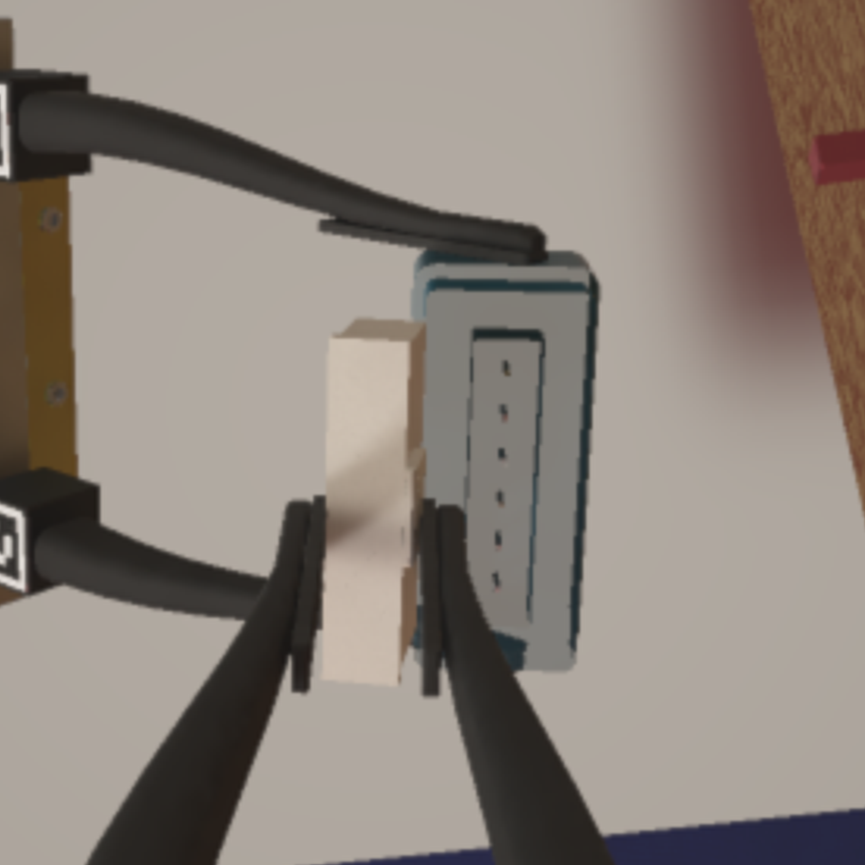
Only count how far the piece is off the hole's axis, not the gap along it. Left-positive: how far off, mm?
14.5 mm
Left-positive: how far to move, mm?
-14.5 mm
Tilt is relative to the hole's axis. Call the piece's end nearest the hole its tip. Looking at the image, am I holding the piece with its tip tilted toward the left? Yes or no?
No
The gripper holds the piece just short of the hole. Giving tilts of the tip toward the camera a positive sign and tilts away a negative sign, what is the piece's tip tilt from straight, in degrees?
-3°
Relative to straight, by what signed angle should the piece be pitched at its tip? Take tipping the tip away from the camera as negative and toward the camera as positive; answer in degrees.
+3°
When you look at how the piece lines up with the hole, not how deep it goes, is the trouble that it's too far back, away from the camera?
No
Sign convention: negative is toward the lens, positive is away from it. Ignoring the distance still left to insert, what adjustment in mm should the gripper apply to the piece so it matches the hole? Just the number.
6.7
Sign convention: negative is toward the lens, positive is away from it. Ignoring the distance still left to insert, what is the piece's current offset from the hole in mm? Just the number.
-6.7
